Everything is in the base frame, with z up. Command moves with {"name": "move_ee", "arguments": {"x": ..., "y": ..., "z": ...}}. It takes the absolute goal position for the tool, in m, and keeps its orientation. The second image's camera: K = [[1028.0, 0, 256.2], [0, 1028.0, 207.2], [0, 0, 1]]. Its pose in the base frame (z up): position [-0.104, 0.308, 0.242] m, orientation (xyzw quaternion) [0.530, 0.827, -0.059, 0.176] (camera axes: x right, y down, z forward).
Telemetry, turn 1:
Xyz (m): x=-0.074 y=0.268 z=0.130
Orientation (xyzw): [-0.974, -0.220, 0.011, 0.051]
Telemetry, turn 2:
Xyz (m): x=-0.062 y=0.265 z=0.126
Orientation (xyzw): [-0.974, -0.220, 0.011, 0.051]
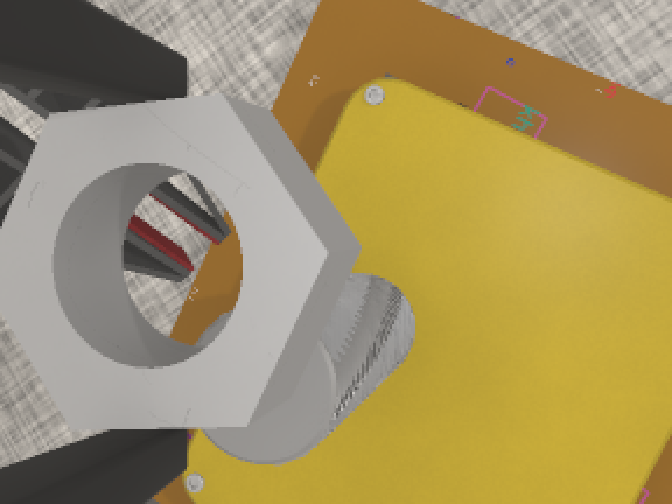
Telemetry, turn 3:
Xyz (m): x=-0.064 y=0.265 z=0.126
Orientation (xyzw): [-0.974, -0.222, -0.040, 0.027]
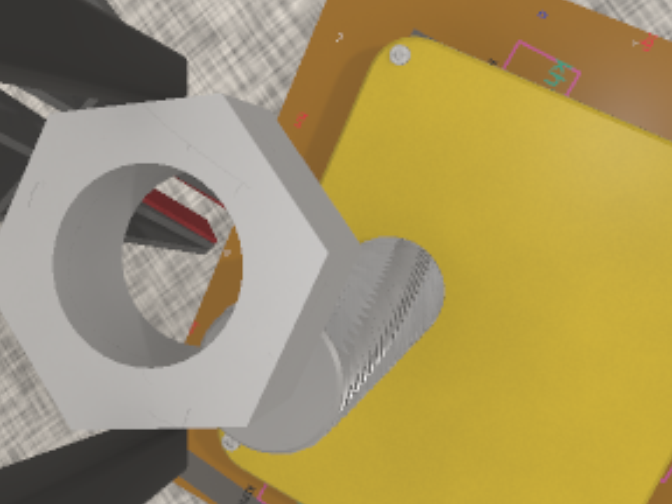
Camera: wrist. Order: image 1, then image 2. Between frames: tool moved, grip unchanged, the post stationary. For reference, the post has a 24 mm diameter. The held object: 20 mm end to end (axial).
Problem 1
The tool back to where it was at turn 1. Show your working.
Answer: Now at x=-0.064 y=0.265 z=0.126
Move by x=-0.010 y=0.003 z=0.004
x: -0.064 - 0.010 = -0.074
y: 0.265 + 0.003 = 0.268
z: 0.126 + 0.004 = 0.130
Answer: {"name": "move_ee", "arguments": {"x": -0.074, "y": 0.268, "z": 0.130}}
